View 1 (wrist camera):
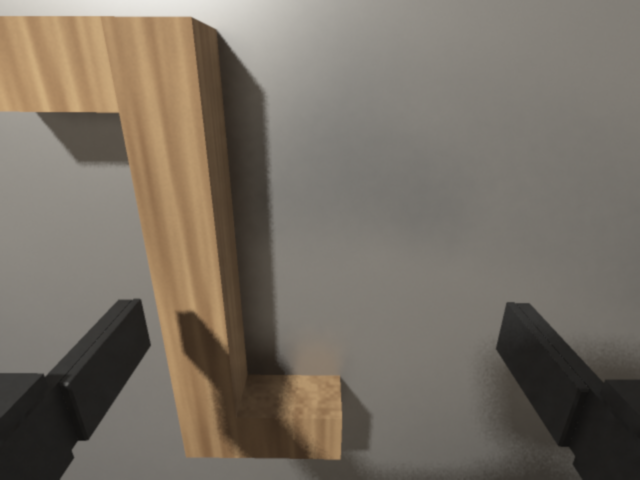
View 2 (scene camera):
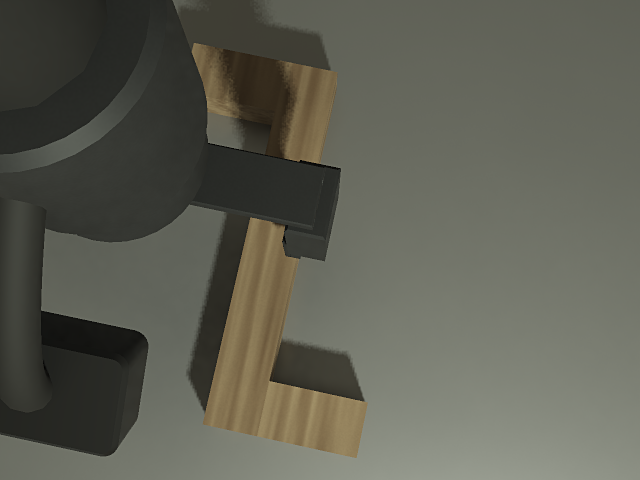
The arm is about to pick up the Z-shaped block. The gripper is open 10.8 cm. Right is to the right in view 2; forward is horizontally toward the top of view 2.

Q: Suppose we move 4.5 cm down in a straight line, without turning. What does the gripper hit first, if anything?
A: The Z-shaped block
